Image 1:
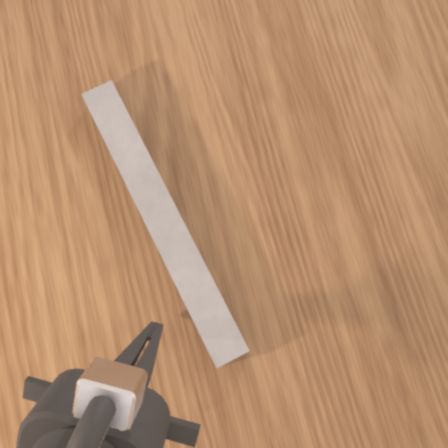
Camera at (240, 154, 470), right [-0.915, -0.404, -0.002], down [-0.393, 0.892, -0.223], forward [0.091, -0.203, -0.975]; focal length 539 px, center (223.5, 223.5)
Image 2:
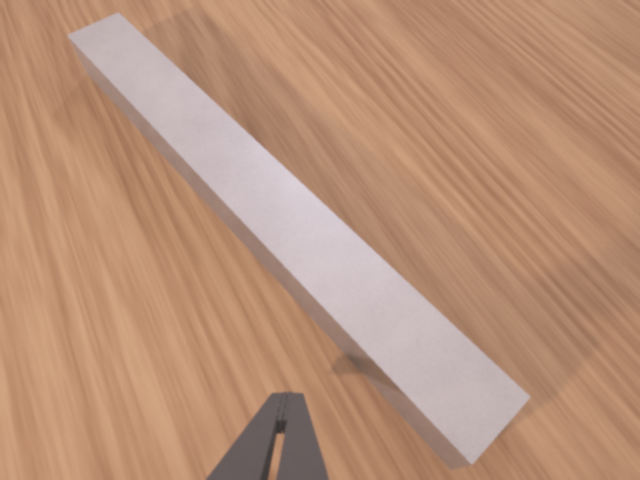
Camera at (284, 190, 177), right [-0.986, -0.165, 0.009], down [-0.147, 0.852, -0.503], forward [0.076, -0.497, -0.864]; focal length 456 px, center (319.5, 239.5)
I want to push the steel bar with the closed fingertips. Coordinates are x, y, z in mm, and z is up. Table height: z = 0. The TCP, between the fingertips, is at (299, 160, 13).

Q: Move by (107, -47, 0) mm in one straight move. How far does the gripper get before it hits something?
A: All the way

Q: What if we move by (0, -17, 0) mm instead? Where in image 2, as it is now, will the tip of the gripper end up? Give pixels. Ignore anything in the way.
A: (297, 348)

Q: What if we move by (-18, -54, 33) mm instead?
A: (367, 223)

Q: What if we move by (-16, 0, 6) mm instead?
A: (335, 402)
